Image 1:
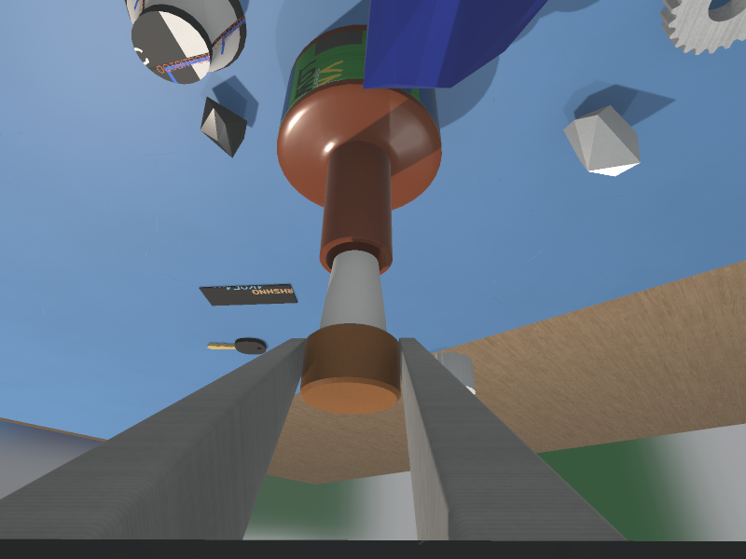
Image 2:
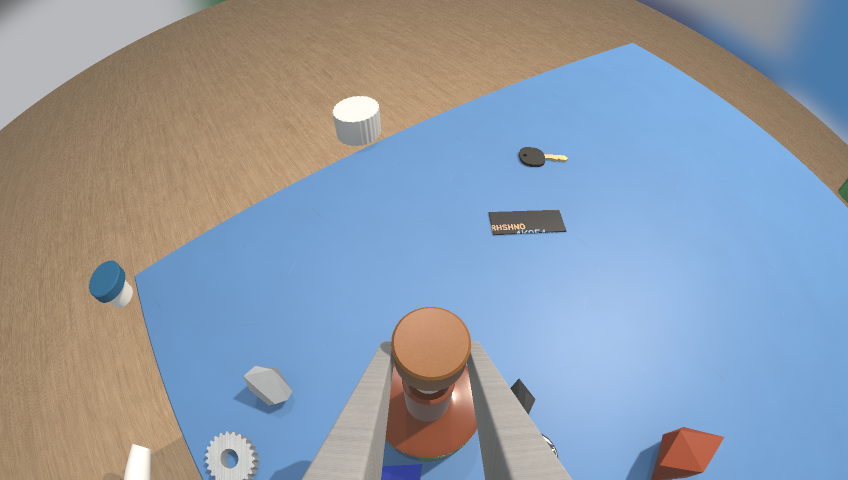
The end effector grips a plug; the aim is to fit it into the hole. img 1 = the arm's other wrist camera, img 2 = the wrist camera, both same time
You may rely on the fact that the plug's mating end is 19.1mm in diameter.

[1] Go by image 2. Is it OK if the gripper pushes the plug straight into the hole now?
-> Yes. It's lined up and straight, so slide it straight in.
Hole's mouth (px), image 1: (356, 260)
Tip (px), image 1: (355, 264)
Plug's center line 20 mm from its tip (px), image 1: (353, 319)
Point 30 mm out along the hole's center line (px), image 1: (353, 346)
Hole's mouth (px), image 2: (428, 378)
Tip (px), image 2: (428, 377)
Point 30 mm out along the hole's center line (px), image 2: (429, 356)
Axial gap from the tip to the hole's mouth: 1 mm
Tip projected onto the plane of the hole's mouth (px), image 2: (428, 378)
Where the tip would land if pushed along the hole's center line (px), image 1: (356, 260)

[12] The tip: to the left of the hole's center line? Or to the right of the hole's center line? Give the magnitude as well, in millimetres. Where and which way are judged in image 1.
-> 0 mm

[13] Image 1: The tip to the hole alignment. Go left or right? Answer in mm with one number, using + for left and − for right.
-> 0
